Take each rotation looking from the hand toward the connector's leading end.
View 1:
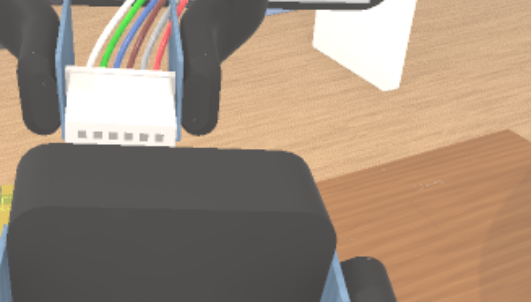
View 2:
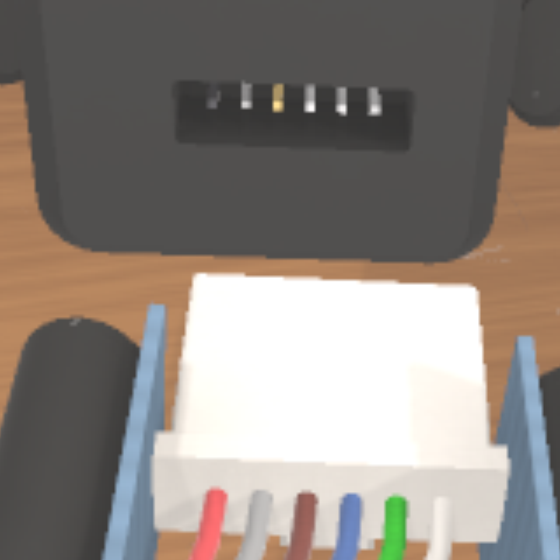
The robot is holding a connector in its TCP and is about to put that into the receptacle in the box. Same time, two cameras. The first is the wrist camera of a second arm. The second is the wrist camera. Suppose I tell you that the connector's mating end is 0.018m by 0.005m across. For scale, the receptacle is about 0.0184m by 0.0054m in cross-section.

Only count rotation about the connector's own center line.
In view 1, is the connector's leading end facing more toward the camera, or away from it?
Toward
